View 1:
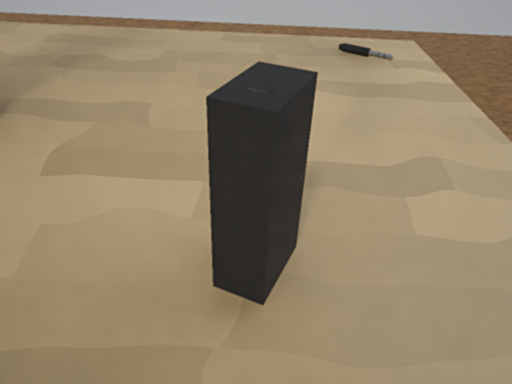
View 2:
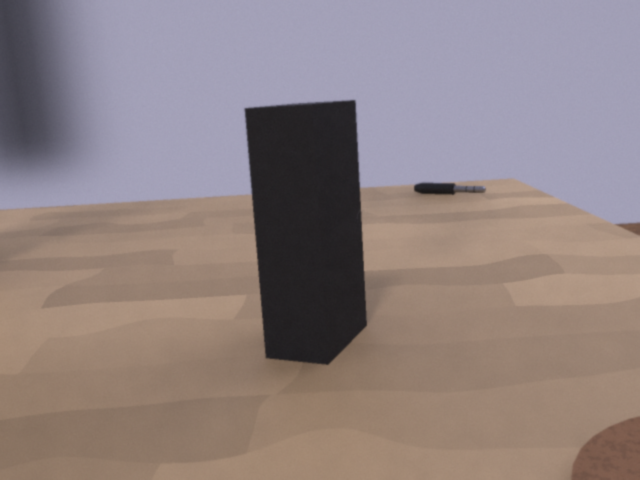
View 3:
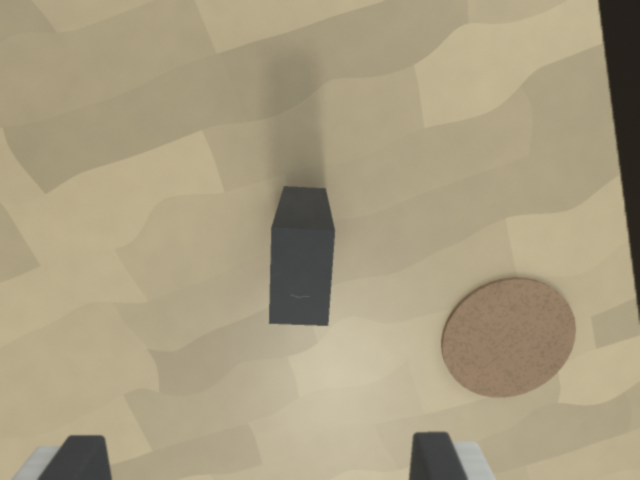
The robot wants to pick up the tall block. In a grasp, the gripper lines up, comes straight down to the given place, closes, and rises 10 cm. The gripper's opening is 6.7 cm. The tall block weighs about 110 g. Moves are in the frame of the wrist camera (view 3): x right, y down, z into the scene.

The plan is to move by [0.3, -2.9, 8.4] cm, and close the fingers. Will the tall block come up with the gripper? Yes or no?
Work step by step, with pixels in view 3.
Open fingertips: [216, 289] and [375, 289]
Their height above the table: 10.4 cm
Way in: clear.
Between the pads: nothing. They close 0.6 cm short of it.
Answer: No

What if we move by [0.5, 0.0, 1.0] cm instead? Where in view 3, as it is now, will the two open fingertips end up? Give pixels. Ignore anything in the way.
[151, 443] and [420, 440]

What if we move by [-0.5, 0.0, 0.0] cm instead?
[88, 465] and [387, 461]

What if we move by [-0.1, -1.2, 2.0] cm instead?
[144, 382] and [391, 380]

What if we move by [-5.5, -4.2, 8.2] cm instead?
[76, 259] and [238, 259]
